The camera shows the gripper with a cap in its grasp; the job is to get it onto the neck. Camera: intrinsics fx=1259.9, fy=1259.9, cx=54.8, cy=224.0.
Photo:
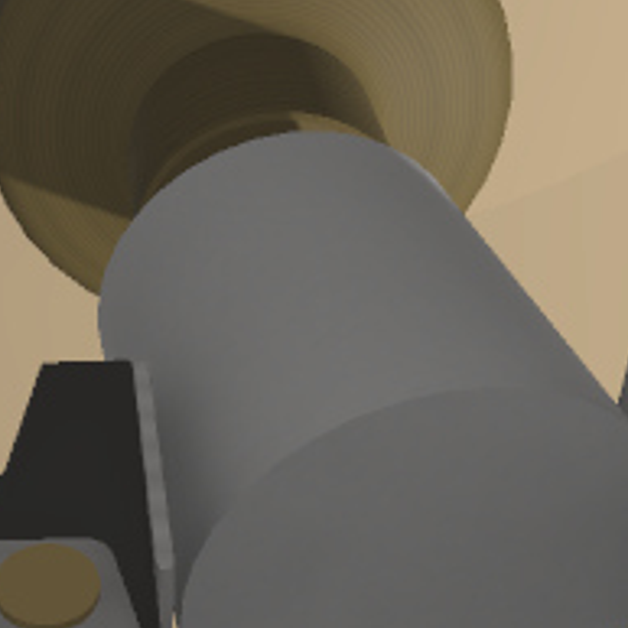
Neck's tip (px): (274, 240)
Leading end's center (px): (282, 297)
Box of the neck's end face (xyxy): [140, 120, 409, 348]
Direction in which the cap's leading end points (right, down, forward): [-0.13, -0.51, 0.85]
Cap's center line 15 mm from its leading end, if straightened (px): (314, 433)
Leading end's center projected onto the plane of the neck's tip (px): (263, 218)
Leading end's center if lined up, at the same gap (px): (294, 321)
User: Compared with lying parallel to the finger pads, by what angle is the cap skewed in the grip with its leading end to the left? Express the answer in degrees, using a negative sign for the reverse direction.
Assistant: 6
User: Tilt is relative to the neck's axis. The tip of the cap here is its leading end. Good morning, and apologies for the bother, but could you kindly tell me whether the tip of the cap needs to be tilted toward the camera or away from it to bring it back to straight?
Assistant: Away
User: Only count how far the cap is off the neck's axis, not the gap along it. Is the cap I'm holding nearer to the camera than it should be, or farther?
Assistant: It's nearer than it should be.
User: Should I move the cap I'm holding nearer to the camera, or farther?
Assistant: I should move it farther.
